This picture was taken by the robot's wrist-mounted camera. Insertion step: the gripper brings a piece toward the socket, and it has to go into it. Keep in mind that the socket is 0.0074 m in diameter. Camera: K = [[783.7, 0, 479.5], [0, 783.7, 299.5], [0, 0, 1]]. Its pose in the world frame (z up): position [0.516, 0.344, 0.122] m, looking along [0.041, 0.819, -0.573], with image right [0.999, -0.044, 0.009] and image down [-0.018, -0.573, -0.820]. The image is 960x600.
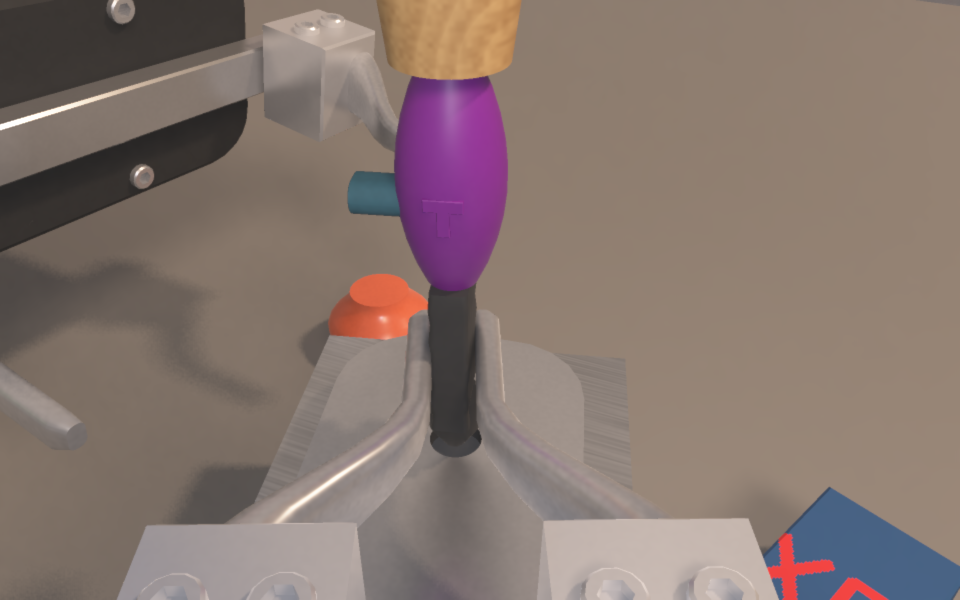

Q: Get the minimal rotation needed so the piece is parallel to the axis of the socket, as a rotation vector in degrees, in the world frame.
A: [0, 0, 0]
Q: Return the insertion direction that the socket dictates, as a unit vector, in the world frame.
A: [0.00, 0.00, -1.00]
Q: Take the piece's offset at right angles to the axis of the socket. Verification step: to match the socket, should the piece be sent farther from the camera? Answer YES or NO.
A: YES
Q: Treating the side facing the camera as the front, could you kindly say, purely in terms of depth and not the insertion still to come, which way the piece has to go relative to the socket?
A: Toward the back
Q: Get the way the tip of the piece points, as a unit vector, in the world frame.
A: [0.00, 0.00, -1.00]
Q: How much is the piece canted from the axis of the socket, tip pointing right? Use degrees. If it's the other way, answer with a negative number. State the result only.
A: 0
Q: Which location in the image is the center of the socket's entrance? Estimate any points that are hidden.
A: [455, 438]
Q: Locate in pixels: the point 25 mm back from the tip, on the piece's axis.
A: [452, 288]
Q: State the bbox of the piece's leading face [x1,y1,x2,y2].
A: [443, 430, 465, 446]
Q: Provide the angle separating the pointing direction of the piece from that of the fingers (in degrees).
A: 90
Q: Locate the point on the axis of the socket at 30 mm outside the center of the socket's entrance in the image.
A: [453, 258]
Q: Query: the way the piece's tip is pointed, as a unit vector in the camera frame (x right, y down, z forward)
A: [-0.01, 0.82, 0.57]
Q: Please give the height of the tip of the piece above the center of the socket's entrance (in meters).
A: 0.0022
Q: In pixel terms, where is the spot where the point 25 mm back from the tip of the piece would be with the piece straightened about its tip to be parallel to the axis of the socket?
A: [452, 288]
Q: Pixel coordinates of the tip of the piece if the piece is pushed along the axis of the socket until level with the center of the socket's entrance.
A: [455, 449]
